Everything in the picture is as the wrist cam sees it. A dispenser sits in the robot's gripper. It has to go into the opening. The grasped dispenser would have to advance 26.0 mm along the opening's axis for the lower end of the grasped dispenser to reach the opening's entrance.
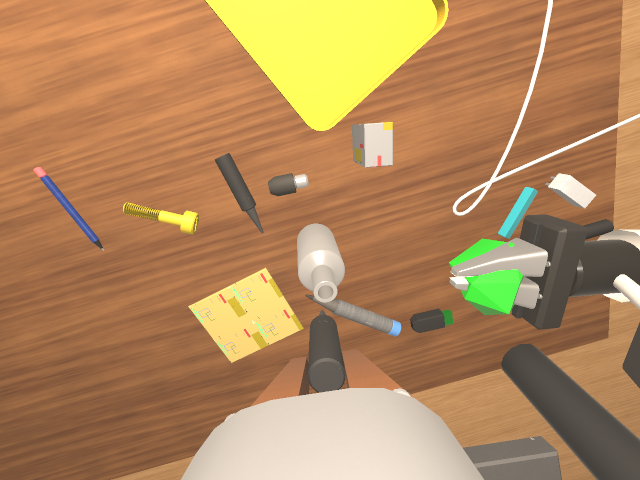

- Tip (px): (322, 311)
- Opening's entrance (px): (325, 292)
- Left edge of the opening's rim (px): (317, 293)
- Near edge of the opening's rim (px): (324, 285)
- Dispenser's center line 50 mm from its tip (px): (324, 341)
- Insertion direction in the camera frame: [-0.08, -0.33, 0.94]
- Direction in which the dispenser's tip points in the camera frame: [-0.01, -0.09, 1.00]
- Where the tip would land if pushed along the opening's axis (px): (319, 293)
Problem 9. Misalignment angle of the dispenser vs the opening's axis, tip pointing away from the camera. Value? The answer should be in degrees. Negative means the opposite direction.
14.4
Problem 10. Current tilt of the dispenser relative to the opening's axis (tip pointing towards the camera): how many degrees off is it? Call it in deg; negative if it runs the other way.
-14.4
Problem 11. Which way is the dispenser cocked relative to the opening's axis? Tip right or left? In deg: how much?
Right, 1.3°
